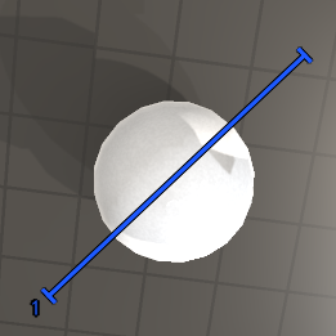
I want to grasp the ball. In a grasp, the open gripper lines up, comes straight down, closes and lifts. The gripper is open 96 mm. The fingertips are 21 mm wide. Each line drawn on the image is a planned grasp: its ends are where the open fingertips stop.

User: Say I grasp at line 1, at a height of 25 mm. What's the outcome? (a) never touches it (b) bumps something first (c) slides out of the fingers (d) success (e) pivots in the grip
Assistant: d
